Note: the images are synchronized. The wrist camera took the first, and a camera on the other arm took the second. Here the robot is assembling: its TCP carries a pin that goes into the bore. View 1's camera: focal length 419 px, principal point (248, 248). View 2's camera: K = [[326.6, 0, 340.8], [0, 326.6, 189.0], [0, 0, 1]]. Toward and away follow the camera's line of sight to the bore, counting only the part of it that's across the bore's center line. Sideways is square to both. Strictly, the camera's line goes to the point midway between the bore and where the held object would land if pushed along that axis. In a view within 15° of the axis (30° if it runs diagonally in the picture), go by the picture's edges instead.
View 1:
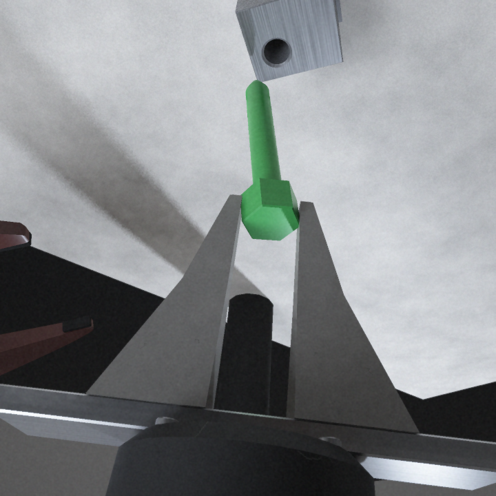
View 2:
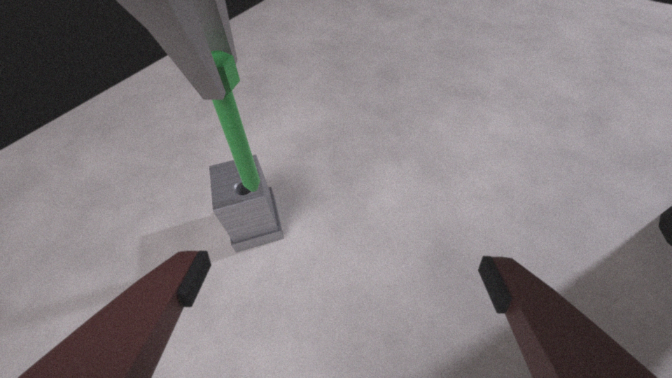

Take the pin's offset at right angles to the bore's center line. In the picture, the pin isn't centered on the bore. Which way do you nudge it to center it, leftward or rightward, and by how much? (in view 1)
Rightward, 7.7 mm

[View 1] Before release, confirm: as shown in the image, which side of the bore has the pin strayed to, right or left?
Left

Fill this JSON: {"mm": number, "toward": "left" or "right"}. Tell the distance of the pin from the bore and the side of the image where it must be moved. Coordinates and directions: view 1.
{"mm": 7.7, "toward": "right"}

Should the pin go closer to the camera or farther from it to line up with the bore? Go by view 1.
Closer

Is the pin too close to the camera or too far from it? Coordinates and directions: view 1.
Too far

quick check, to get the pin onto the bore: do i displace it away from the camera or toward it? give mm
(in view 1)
toward the camera, 10.8 mm

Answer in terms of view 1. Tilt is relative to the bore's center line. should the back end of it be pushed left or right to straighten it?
left

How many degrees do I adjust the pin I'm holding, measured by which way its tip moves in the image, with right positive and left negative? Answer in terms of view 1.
7°
